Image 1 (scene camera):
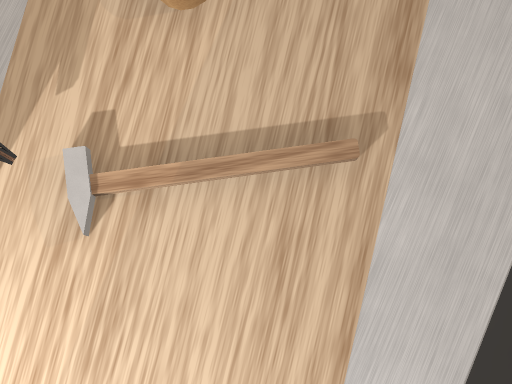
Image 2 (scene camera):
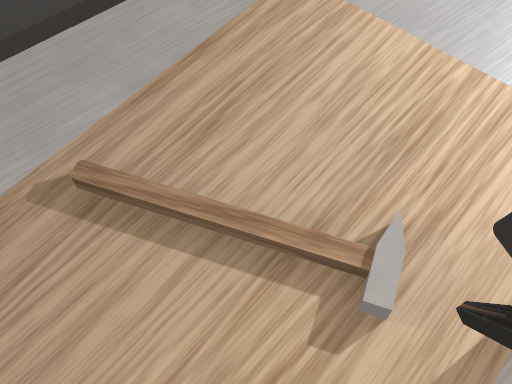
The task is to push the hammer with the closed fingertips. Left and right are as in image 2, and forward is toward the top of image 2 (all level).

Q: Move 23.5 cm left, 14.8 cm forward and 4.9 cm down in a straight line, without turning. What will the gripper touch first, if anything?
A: The hammer
